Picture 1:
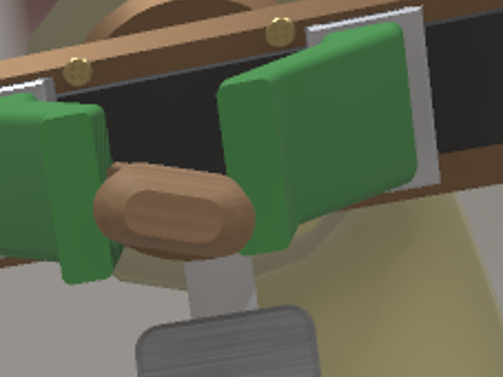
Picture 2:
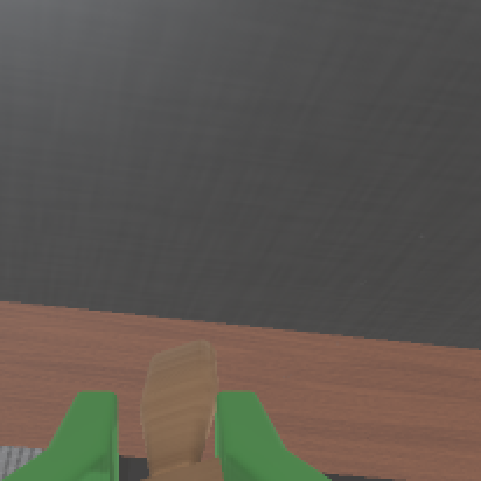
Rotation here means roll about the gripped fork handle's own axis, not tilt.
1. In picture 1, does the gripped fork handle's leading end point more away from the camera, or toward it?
Toward
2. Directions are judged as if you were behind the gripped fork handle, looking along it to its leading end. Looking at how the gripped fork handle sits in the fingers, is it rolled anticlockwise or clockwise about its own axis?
Anticlockwise
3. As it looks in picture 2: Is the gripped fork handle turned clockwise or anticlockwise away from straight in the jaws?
Anticlockwise
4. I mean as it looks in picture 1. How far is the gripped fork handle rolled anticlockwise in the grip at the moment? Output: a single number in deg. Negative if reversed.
-19
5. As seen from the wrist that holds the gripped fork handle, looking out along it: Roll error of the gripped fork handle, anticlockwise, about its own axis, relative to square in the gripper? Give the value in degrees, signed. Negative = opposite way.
19
